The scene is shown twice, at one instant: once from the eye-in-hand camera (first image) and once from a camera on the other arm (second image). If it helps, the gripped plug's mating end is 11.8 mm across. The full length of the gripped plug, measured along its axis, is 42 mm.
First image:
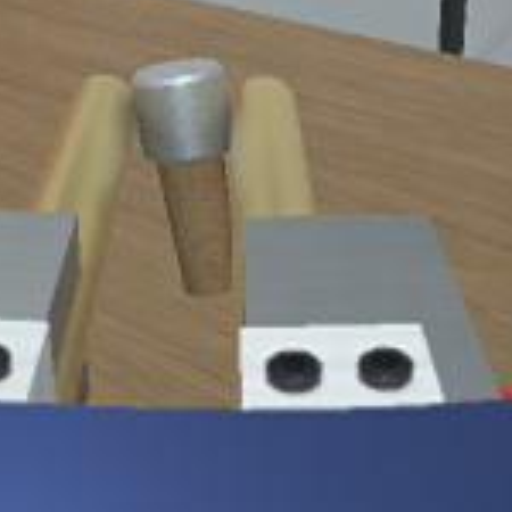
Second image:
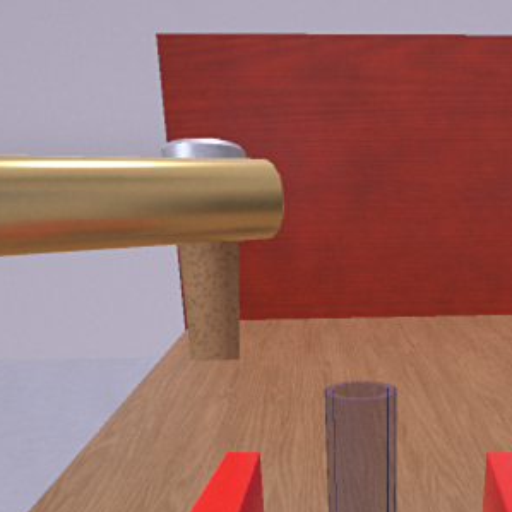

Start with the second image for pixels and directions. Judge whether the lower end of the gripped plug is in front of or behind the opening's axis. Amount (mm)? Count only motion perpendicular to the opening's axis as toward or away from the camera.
in front, 1.2 mm

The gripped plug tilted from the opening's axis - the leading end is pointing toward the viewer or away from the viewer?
toward

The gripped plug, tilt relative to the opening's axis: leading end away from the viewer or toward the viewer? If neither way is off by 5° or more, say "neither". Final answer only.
toward

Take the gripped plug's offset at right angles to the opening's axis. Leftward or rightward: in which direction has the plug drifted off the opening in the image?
Leftward

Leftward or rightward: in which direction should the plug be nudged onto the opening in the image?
Rightward
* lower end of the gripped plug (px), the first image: [211, 285]
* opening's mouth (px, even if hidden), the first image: [292, 255]
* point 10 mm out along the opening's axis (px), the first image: [294, 214]
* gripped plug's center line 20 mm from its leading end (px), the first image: [194, 186]
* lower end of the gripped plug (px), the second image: [215, 359]
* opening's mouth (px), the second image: [360, 389]
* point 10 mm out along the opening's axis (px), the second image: [360, 344]
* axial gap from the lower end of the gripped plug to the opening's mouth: 8.1 mm
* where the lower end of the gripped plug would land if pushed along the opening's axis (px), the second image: [218, 396]
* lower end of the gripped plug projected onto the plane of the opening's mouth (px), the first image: [211, 321]

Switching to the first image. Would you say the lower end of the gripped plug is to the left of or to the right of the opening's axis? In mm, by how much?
left, 16.1 mm
